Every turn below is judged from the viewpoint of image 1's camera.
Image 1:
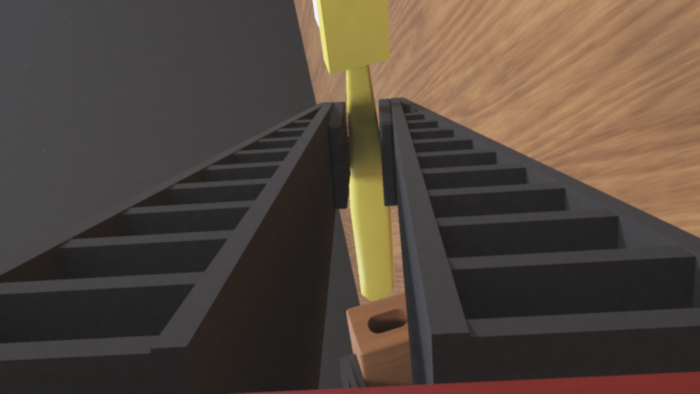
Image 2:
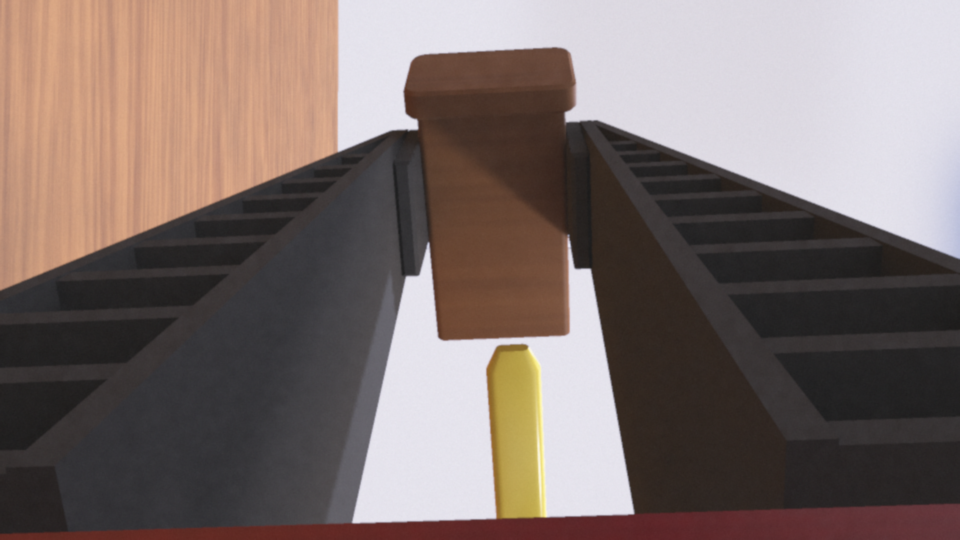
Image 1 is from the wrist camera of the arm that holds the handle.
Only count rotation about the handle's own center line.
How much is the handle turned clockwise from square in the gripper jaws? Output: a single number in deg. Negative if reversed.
-15
